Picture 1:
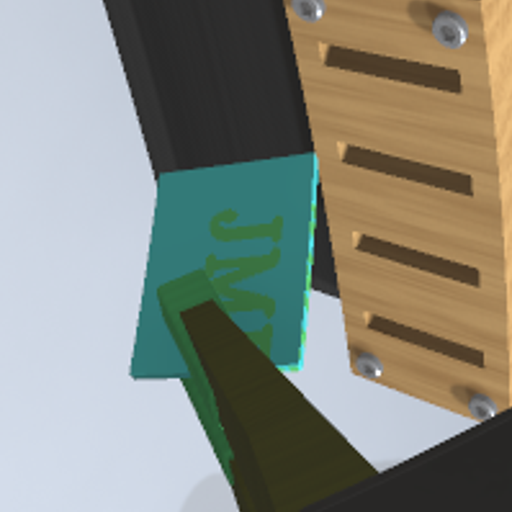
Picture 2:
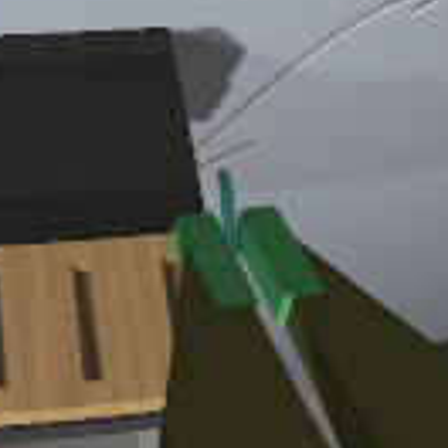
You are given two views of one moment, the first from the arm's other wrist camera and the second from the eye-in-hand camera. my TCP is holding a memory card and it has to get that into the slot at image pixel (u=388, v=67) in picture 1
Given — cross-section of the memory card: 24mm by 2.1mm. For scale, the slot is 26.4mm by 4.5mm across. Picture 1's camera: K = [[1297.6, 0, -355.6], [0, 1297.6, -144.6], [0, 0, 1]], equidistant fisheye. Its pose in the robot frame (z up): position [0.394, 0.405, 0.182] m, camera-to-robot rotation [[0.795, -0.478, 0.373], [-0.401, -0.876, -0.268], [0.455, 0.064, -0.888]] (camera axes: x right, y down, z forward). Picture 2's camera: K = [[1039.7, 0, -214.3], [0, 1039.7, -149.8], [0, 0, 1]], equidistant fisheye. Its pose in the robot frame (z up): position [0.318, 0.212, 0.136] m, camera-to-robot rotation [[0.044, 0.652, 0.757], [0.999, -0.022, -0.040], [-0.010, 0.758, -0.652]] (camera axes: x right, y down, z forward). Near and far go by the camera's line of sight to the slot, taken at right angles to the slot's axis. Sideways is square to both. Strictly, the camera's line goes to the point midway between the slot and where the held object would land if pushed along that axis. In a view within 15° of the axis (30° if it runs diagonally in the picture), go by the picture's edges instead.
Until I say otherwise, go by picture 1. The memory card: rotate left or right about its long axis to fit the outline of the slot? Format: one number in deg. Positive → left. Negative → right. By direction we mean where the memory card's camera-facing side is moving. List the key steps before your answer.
Across its leading end, its midline runs from (162, 176) to (316, 155)
Matched to the slot, that would run from (162, 176) to (316, 155)
So it's rolled about 0°
So: 0

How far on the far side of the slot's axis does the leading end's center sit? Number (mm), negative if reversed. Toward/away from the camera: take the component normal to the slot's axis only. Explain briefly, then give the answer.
Picture 1: leading end at (237, 166), slot at (388, 67)
Picture 2: leading end at (228, 230), slot at (178, 312)
Let g be the gap along the axis, d the offset away from picture 1's camera, and s the offset downward in picture 1
s ≈ -7.2 mm
In picture 1 it looks 24.8 mm out along the axis: 0.75 g + 0.66 d + 0.02 s = 24.8
In picture 2 it looks -4.7 mm across the axis (down is positive): -0.98 d + 0.22 s = -4.7
Solving: g = 30.5 mm, d = 3.2 mm
So: 3.2

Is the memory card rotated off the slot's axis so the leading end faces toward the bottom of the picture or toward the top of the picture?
Up
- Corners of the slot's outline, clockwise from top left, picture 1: (317, 42), (459, 70), (462, 94), (322, 65)
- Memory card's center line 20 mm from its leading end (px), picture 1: (224, 292)
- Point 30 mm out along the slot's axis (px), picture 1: (283, 189)
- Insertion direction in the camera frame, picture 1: [0.80, -0.48, 0.37]
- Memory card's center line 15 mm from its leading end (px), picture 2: (230, 243)
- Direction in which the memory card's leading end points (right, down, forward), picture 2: [0.38, 0.20, 0.90]
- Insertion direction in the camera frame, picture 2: [0.04, 0.65, 0.76]
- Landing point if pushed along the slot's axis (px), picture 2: (183, 278)
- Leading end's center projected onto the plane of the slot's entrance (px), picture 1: (346, 47)
